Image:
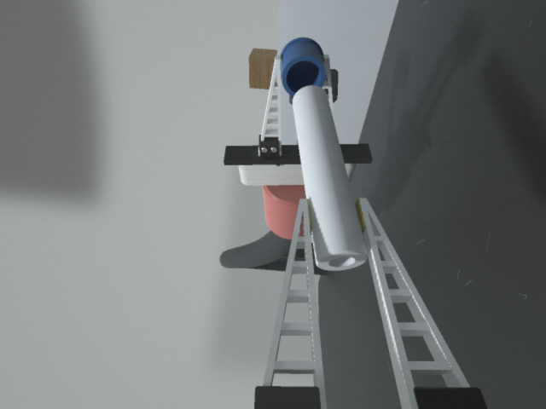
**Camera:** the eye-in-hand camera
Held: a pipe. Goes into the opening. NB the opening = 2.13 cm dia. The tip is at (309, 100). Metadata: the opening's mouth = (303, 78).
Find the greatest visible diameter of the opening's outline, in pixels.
36 px
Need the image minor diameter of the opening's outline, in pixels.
33 px
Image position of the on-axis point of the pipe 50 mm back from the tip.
(323, 169)
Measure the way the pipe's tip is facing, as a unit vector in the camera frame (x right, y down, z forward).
[-0.06, -0.84, 0.54]
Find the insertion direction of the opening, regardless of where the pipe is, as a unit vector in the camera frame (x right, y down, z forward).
[0.01, -0.76, 0.65]
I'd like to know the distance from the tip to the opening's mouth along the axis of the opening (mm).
25.0 mm
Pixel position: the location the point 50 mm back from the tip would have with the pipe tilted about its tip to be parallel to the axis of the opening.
(318, 159)
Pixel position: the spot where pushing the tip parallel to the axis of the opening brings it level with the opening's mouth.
(306, 79)
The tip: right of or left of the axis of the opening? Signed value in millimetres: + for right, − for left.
1.9
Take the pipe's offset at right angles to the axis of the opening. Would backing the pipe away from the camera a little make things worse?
Yes
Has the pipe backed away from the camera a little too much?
Yes
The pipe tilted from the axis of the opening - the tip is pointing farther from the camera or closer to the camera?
closer
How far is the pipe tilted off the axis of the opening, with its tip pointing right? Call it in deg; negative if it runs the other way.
-2
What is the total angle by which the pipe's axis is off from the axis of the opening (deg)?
9 deg
